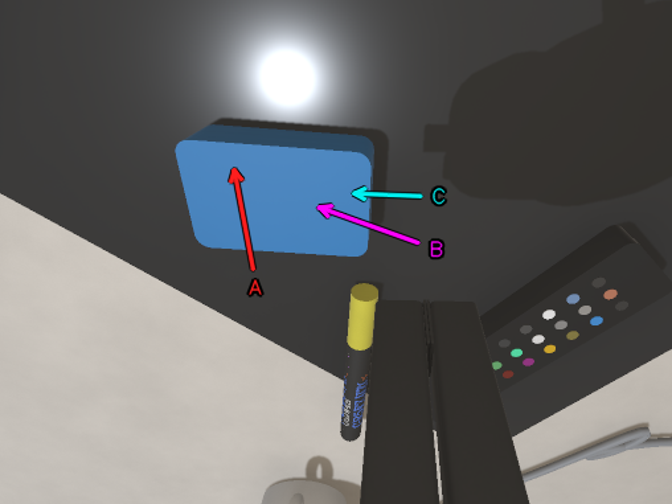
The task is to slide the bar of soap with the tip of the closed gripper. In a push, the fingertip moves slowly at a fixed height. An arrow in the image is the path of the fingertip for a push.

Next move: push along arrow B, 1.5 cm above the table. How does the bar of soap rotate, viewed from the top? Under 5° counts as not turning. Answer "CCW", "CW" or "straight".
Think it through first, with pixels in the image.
The push goes from (417, 242) to (319, 207).
In the image, it goes mostly left.
The center of mass is at (285, 192).
The push's line passes through the center of mass.
Pushing left, through the center of mass, slides it with almost no turn.
Answer: straight
